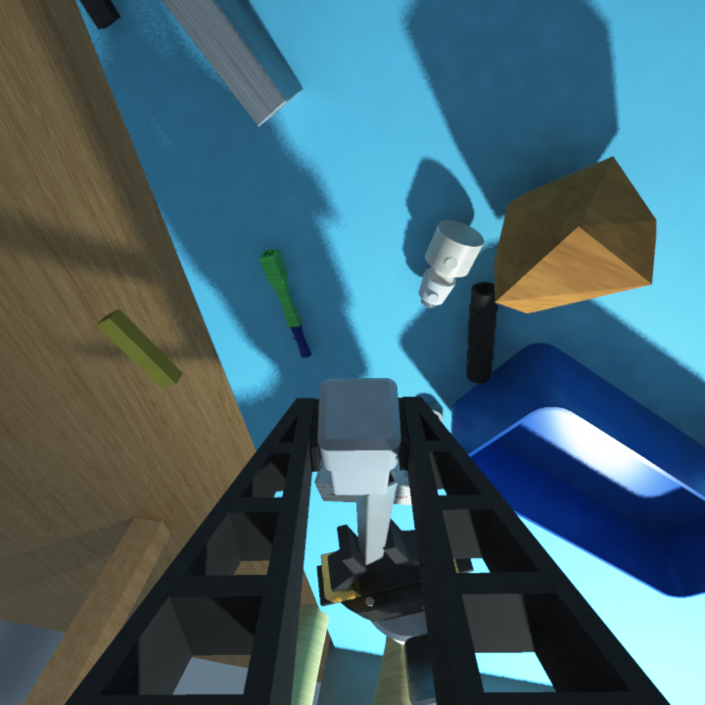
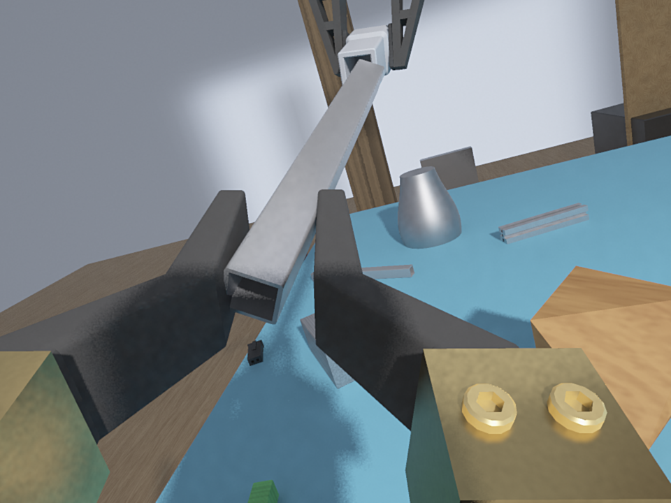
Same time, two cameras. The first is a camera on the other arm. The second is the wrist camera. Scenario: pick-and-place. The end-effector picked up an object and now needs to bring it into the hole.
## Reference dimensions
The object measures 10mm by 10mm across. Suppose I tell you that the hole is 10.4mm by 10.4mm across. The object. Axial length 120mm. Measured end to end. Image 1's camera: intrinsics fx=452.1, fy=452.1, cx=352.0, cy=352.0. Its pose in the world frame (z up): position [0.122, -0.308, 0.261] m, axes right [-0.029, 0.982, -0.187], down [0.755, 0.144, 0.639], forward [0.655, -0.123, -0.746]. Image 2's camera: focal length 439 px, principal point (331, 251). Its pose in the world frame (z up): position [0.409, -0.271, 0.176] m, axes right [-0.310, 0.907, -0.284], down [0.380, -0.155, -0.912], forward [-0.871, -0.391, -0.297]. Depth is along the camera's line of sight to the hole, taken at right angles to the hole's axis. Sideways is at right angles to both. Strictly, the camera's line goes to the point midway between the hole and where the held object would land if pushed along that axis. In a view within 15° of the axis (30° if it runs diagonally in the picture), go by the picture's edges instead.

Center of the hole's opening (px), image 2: (358, 70)

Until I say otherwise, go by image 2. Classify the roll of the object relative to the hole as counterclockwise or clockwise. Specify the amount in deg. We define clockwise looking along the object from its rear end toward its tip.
22.6° clockwise

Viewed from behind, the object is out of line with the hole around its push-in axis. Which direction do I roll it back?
Counterclockwise

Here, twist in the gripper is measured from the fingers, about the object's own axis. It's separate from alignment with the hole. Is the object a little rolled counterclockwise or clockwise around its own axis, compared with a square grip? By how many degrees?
12.7° clockwise
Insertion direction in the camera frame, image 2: [0.23, -0.60, 0.77]
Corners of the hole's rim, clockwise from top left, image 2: (343, 58), (370, 54), (373, 83), (347, 85)
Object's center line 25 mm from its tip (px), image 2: (356, 99)

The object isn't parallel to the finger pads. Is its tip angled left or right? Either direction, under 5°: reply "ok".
Right
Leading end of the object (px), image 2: (368, 76)
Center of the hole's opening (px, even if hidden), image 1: (359, 469)
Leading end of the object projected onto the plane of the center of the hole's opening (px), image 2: (370, 71)

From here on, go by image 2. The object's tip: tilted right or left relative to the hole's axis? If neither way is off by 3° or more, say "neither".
neither
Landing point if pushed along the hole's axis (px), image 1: (376, 466)

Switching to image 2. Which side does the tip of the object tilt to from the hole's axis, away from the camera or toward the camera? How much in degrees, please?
0.6° toward

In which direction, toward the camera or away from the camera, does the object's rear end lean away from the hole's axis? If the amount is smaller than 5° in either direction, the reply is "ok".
ok

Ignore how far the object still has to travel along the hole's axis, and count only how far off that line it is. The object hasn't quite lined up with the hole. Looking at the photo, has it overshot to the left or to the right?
It has overshot to the right.

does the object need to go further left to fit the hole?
yes
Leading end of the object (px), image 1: (375, 473)
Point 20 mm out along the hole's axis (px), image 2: (348, 86)
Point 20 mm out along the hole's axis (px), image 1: (360, 491)
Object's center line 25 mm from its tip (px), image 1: (374, 498)
